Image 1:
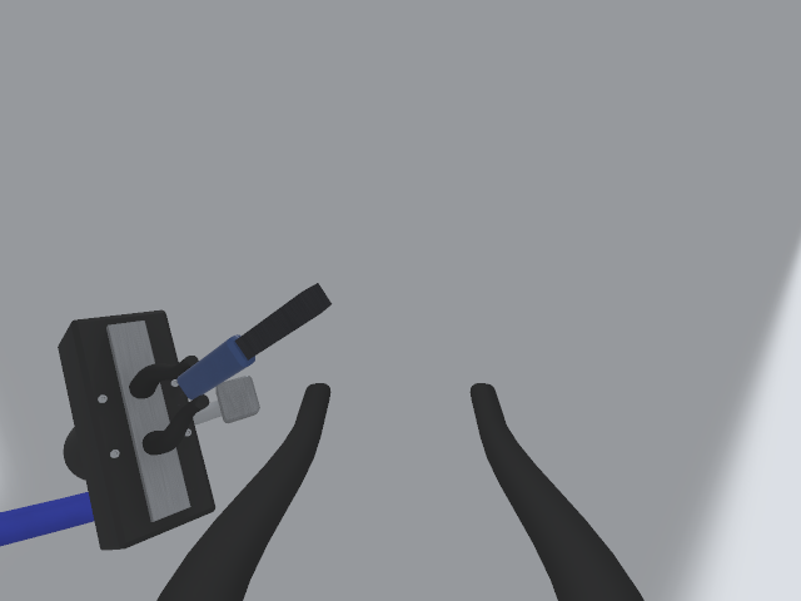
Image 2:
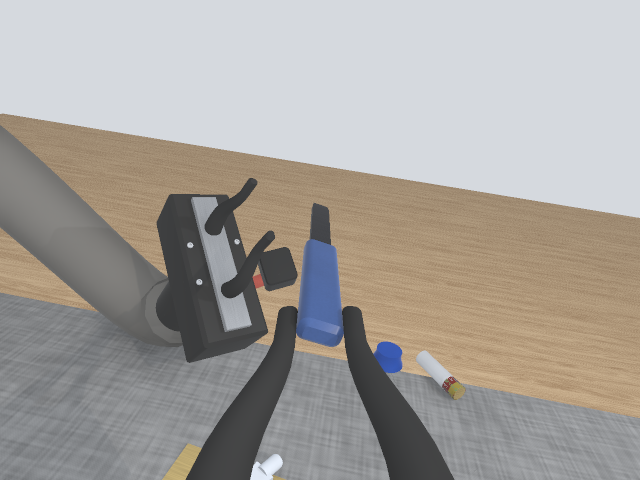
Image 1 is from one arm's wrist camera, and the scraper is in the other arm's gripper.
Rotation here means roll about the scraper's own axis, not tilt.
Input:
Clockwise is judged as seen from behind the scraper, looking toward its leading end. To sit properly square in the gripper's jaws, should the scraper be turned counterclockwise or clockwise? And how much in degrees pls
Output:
counterclockwise, 19.7 degrees

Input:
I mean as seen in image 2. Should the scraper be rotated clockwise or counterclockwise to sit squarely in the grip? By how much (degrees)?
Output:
counterclockwise, 19.7 degrees

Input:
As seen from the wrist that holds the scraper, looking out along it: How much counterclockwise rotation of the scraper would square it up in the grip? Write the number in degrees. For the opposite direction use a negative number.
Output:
19.7

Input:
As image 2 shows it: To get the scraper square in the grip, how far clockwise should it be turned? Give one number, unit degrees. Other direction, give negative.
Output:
-19.7

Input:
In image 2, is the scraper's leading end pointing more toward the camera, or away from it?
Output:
away
